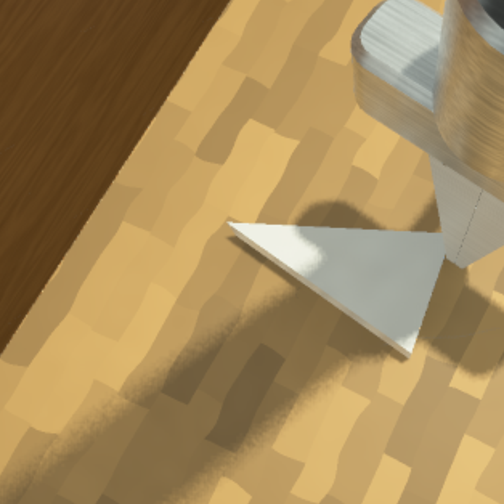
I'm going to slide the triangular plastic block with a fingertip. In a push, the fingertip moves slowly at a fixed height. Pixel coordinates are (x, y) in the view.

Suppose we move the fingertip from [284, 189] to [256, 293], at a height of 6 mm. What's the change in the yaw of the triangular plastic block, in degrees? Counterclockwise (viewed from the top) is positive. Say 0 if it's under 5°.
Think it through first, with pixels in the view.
In the view, it goes mostly down.
The center of mass is at [363, 273].
The push's line passes left of the center of mass.
Pushing down, left of the center of mass, turns it counterclockwise.
Answer: 33
